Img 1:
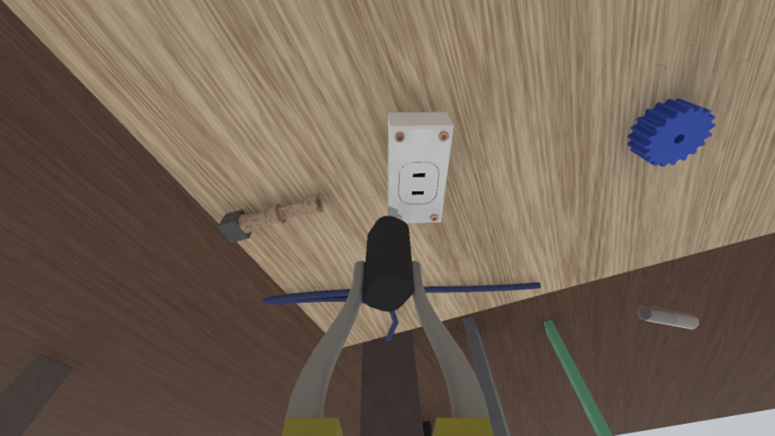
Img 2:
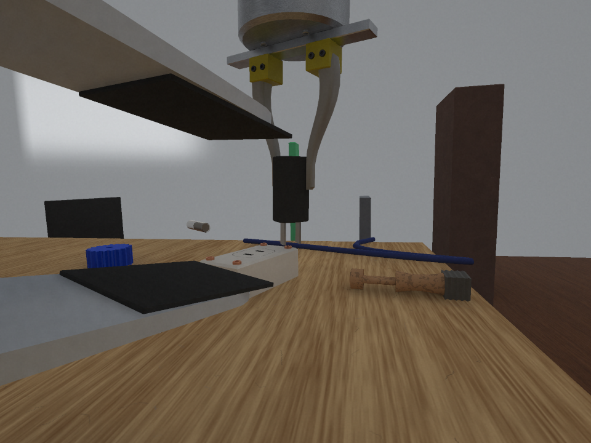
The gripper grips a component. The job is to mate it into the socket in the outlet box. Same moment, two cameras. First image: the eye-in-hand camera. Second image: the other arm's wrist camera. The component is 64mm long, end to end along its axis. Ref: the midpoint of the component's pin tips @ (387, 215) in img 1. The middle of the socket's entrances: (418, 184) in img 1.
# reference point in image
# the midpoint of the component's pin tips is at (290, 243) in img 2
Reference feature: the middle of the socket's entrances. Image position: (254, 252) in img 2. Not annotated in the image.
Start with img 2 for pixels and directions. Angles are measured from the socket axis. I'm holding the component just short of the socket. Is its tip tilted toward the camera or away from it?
Away from the camera.

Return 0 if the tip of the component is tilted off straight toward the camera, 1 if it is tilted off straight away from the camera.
1

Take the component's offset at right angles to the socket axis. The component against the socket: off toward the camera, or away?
away

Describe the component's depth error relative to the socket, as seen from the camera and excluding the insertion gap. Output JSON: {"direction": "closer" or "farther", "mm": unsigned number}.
{"direction": "farther", "mm": 4.1}

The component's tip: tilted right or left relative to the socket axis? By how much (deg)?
left, 1°

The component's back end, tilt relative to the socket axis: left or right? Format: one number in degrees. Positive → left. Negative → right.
-1

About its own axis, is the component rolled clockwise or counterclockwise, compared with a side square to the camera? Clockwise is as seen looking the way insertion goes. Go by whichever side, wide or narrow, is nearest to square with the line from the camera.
counterclockwise

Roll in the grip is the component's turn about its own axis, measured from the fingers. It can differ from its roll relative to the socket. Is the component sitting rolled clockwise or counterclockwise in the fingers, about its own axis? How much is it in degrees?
clockwise, 29°

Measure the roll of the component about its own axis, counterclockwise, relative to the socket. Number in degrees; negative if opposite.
-29

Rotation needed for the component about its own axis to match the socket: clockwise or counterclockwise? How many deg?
counterclockwise, 29°

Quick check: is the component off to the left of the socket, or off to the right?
It's off to the right.

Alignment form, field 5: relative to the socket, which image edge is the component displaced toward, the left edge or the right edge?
Right edge
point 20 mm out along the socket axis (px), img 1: (422, 202)
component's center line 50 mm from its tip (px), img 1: (388, 273)
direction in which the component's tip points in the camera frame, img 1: [0.00, -0.60, 0.80]
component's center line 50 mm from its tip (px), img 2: (290, 176)
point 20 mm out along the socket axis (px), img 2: (253, 225)
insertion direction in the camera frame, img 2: [0.02, 0.99, 0.11]
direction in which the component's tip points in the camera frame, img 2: [-0.01, 0.99, 0.14]
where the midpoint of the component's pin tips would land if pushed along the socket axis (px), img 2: (290, 250)
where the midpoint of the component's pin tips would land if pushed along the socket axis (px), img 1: (387, 210)

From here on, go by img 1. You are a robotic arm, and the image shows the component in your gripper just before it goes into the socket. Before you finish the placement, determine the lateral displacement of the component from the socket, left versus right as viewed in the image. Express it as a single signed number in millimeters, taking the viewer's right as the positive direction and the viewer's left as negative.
-21.7 mm
